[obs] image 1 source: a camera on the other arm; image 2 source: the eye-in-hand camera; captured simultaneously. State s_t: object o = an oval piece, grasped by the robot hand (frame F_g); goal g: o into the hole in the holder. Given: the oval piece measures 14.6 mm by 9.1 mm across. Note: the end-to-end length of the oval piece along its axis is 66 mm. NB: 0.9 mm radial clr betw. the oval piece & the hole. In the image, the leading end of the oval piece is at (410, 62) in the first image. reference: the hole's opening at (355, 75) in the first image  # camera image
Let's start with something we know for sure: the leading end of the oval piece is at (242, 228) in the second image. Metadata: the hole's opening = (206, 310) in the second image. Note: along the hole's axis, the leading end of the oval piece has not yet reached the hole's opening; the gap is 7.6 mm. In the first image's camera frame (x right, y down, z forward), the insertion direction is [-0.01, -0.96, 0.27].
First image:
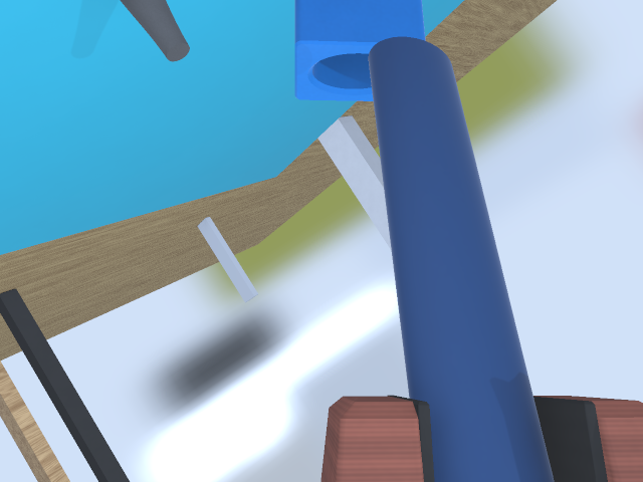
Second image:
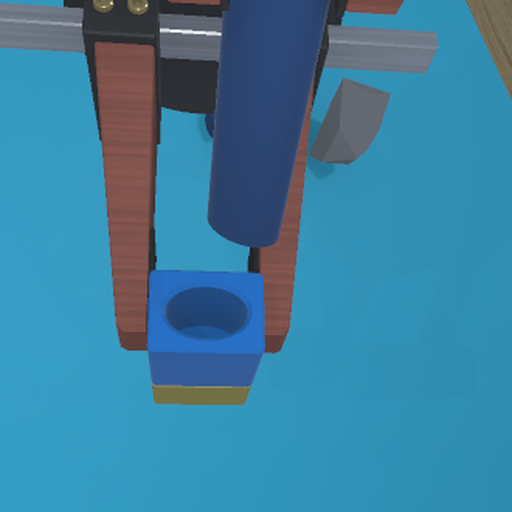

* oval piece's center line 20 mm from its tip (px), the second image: (254, 148)
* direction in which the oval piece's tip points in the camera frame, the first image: [-0.04, -0.88, 0.47]
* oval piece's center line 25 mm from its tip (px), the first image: (435, 198)
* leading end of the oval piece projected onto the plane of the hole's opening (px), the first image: (407, 21)

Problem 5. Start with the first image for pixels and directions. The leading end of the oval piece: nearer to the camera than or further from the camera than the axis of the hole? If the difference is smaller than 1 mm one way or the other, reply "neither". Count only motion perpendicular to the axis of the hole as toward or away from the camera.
nearer

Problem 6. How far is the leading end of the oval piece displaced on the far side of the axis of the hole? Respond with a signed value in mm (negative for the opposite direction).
-12.3
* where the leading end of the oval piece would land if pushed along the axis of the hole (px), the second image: (239, 247)

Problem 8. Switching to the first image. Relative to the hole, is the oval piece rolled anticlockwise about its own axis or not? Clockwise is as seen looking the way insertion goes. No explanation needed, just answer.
no

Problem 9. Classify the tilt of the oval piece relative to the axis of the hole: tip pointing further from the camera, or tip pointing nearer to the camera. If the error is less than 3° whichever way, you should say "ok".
further

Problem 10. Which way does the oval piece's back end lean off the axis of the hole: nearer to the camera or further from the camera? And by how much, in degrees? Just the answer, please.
12° nearer
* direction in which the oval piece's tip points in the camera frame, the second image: [-0.10, 0.49, 0.86]

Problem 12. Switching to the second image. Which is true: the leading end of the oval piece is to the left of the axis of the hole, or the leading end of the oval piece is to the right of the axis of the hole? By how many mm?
4.5 mm right

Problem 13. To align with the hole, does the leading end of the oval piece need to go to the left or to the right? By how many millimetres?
4.5 mm left
